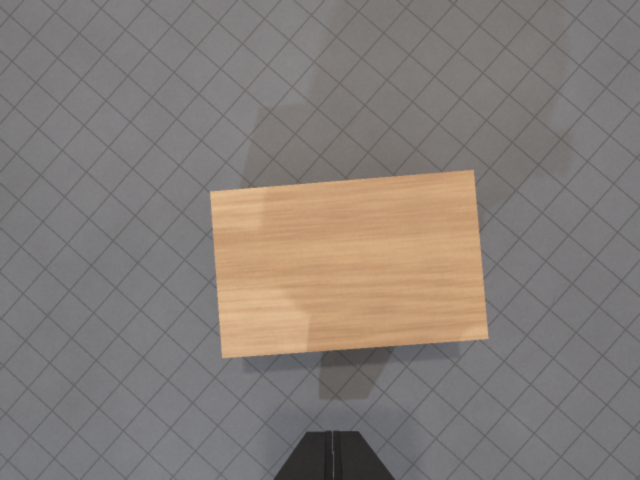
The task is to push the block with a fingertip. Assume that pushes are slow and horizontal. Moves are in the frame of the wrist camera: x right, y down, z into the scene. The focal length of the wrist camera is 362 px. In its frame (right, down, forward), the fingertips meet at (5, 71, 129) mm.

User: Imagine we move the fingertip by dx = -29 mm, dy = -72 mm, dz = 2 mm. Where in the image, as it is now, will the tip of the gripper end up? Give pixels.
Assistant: (253, 237)

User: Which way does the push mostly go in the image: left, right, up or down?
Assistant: up

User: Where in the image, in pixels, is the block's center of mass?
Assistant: (345, 262)

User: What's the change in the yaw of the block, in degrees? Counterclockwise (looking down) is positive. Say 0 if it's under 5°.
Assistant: -43
